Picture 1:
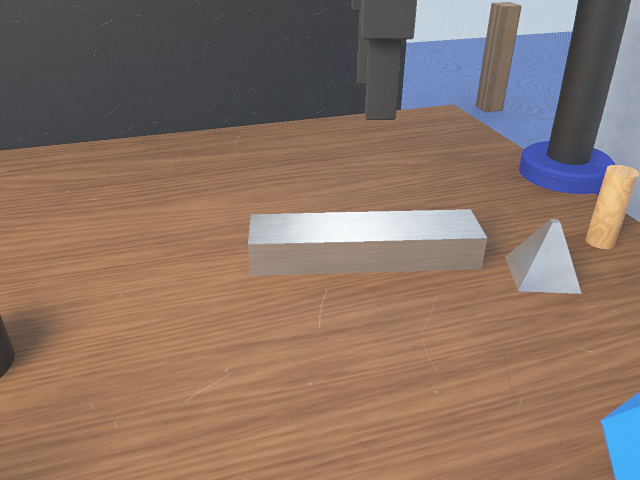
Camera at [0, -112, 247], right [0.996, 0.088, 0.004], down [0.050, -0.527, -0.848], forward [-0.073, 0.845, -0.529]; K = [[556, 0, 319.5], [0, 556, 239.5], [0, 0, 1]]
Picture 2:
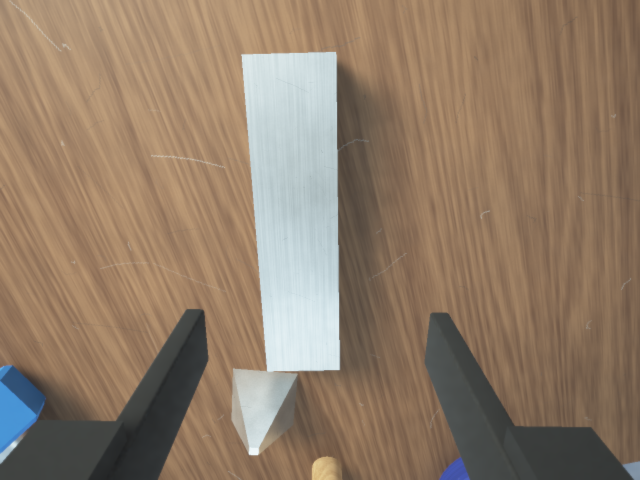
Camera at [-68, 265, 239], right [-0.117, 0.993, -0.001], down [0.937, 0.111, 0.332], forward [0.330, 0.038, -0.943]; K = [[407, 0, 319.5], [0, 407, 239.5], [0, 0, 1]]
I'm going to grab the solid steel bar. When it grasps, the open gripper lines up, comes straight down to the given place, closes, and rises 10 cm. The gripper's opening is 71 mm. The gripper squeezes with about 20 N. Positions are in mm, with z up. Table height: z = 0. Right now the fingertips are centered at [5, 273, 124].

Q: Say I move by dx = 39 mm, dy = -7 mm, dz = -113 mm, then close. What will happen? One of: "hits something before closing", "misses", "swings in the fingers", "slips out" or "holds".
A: swings in the fingers
